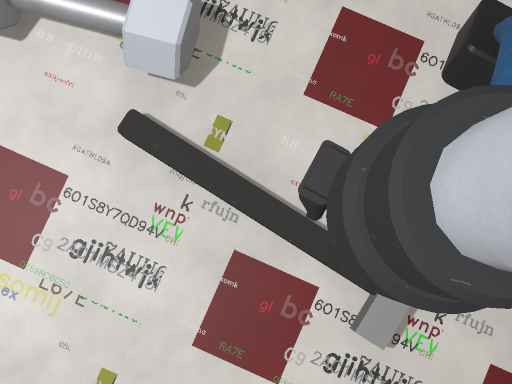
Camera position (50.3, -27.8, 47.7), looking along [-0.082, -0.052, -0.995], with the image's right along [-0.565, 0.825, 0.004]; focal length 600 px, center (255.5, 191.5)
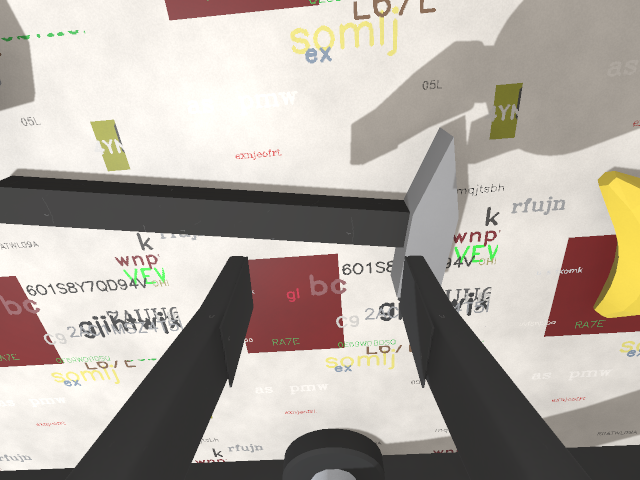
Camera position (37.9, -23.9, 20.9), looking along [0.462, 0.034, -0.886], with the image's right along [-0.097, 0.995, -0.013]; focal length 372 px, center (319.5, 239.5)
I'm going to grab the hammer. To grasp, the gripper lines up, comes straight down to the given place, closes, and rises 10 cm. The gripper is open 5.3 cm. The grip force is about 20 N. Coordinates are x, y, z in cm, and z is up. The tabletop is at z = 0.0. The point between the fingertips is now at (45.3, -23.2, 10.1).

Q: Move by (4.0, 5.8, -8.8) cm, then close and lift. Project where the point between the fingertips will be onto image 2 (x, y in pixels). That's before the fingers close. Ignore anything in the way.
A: (413, 263)

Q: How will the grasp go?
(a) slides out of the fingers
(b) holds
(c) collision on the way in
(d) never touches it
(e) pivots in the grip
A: b
